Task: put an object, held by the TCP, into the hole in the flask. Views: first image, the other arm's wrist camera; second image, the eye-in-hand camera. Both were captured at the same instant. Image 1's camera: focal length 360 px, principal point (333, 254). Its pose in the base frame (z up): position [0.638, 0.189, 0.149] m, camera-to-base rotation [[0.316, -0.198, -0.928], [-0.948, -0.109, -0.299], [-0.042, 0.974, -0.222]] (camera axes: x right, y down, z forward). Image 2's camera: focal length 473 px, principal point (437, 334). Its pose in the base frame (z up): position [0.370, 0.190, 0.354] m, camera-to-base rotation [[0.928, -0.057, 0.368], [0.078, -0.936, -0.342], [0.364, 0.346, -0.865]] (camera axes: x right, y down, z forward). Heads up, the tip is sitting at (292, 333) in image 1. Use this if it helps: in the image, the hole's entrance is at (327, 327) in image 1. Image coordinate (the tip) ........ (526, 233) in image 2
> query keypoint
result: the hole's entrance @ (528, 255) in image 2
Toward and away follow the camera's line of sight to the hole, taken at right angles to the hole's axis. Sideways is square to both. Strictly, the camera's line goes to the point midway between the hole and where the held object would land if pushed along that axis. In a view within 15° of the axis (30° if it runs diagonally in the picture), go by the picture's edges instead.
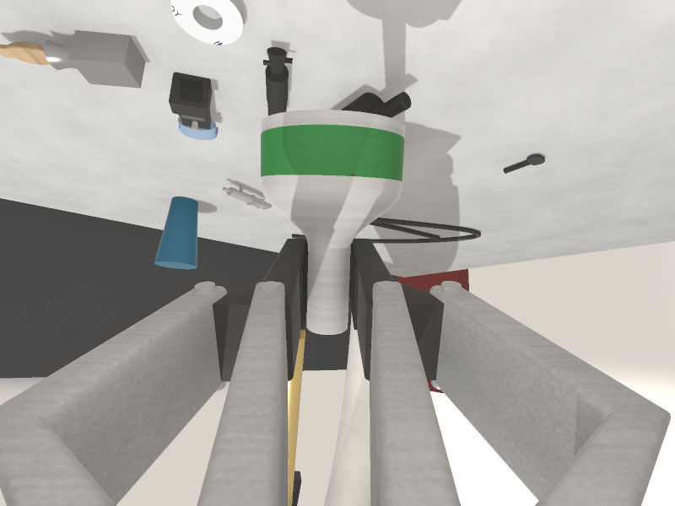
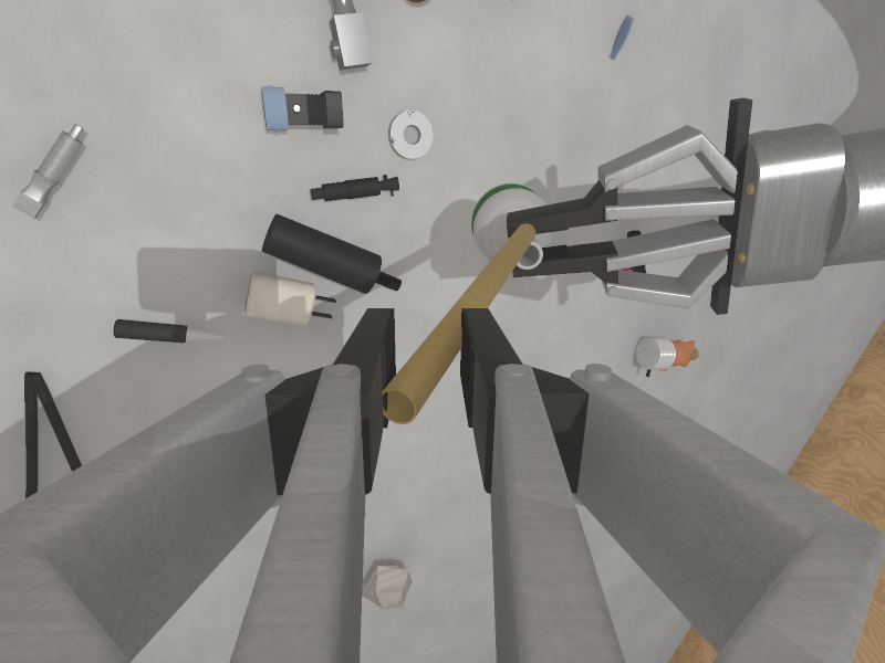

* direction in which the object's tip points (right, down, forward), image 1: [0.10, -0.87, -0.48]

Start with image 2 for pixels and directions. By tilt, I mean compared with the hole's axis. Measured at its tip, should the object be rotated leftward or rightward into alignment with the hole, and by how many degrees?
Leftward, 17°

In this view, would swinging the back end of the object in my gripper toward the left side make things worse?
Yes
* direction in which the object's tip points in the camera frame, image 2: [0.34, -0.43, 0.83]

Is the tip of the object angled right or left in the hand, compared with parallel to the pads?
right
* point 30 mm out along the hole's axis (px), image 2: (540, 275)
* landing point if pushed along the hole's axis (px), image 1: (292, 326)
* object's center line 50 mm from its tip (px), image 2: (503, 263)
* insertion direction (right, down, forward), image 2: [-0.01, -0.46, 0.89]
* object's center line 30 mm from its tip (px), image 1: (289, 388)
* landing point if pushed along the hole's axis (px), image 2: (525, 231)
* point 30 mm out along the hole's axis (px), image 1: (324, 401)

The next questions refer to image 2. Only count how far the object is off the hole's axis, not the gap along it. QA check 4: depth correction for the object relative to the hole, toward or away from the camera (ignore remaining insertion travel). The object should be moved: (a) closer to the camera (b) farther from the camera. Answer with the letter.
b

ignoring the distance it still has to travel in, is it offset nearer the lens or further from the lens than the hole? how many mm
nearer the lens, 12 mm
